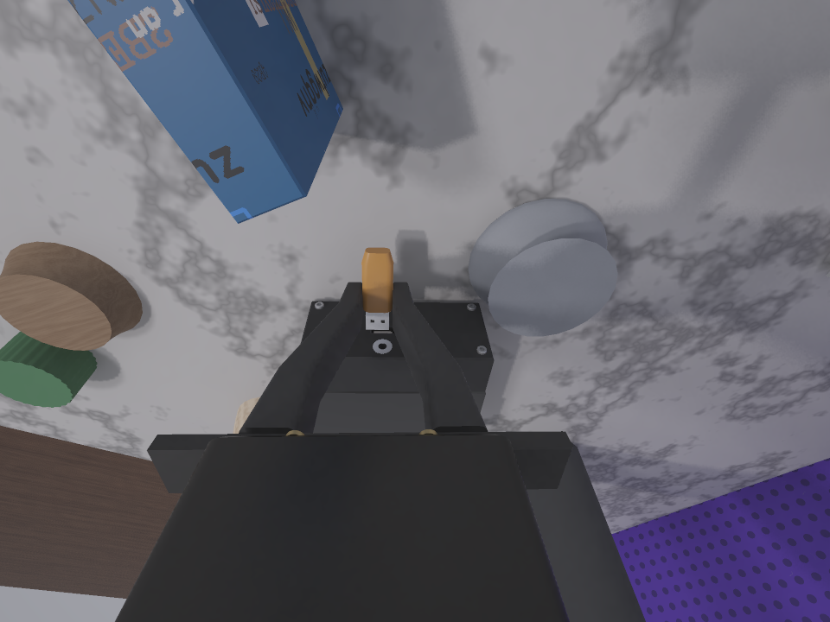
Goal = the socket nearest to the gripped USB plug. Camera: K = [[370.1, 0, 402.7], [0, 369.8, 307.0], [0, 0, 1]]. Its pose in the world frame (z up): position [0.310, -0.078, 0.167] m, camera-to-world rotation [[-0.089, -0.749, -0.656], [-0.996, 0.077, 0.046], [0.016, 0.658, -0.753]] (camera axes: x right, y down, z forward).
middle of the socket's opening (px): x=383, y=330
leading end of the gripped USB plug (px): x=377, y=327
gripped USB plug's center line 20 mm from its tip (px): x=377, y=295
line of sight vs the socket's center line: 45 degrees
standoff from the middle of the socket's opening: 0.5 cm
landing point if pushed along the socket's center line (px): x=377, y=333

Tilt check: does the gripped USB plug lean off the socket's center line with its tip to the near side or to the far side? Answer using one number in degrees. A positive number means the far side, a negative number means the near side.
-6

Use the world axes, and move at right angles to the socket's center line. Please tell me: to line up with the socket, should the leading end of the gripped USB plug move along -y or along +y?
-y

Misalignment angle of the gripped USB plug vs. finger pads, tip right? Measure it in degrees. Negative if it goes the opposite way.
-2

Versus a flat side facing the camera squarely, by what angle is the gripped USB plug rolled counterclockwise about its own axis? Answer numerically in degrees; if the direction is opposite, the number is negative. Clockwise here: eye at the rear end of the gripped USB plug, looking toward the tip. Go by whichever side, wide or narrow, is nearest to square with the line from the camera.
-2

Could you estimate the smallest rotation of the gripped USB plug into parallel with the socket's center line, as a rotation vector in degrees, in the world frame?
[-1, -6, 1]

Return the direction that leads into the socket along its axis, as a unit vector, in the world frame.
[-0.99, 0.12, 0.00]

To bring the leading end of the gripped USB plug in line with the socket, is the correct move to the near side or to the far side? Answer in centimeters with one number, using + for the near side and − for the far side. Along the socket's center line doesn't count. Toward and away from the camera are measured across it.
-0.3

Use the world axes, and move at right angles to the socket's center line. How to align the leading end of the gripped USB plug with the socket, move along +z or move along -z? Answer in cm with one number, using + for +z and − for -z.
-0.3
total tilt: 6 degrees
